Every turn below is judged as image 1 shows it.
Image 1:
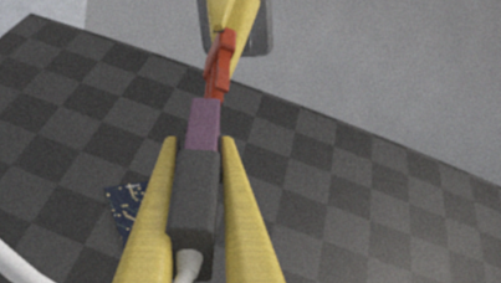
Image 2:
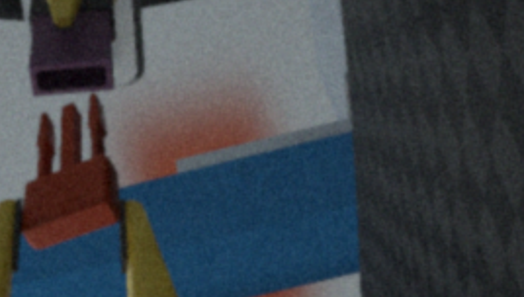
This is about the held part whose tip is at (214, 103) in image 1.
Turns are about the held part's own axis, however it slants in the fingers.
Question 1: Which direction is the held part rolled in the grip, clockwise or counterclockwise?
Clockwise
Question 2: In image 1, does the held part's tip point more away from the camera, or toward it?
Toward
